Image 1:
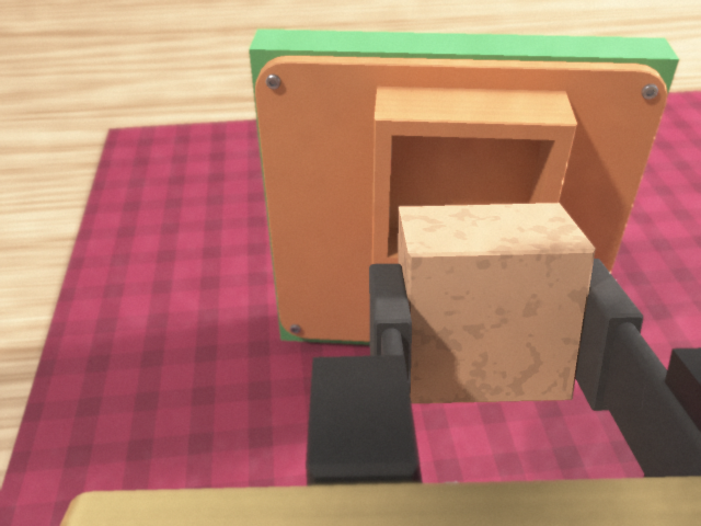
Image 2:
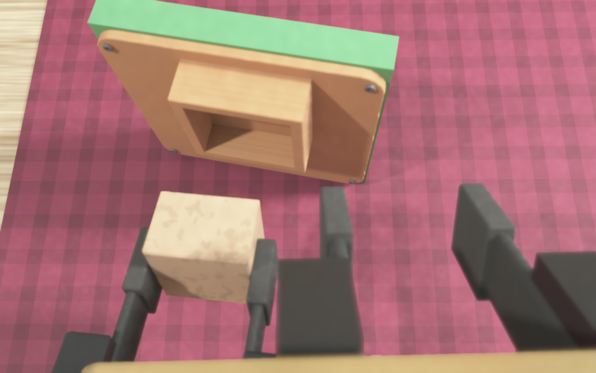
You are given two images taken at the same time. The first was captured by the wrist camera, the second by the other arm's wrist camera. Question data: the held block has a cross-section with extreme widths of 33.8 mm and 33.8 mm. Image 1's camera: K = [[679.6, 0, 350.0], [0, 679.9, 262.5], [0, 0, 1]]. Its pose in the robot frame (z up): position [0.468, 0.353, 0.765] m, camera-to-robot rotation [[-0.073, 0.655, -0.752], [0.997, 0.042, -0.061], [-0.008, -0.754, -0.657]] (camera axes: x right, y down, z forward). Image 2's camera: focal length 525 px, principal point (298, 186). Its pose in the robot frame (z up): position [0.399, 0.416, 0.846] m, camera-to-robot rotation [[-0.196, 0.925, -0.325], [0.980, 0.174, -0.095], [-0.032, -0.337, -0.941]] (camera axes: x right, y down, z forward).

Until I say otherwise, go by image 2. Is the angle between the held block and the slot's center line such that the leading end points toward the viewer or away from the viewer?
Away
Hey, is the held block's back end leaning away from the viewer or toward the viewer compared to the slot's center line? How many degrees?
16° toward
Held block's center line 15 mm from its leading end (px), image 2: (208, 257)
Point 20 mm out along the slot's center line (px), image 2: (231, 187)
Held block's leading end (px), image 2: (217, 220)
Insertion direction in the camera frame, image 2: [0.20, -0.93, 0.33]
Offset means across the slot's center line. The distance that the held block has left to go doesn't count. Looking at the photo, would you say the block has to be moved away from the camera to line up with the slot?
Yes
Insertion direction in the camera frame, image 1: [0.07, -0.66, 0.75]
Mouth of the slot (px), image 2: (243, 140)
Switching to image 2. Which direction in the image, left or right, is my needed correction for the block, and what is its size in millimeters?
Right, 2 mm
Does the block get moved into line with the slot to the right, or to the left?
right
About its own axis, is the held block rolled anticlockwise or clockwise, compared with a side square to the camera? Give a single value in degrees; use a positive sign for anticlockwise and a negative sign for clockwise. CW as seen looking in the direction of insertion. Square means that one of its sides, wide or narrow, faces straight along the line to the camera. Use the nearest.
14
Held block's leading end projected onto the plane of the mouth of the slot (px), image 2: (239, 133)
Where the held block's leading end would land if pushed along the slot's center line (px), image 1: (465, 184)
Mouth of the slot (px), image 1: (464, 203)
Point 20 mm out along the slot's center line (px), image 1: (468, 251)
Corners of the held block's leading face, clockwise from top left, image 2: (163, 191), (258, 199), (264, 245), (182, 238)
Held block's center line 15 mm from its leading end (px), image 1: (486, 309)
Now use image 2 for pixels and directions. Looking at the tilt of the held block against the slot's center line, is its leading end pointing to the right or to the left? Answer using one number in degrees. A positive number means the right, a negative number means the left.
-1
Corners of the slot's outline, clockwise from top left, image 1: (391, 135), (555, 140), (528, 263), (387, 257)
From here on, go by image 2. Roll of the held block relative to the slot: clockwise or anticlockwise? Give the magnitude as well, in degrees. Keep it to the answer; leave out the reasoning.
1° anticlockwise
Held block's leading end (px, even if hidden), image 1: (473, 275)
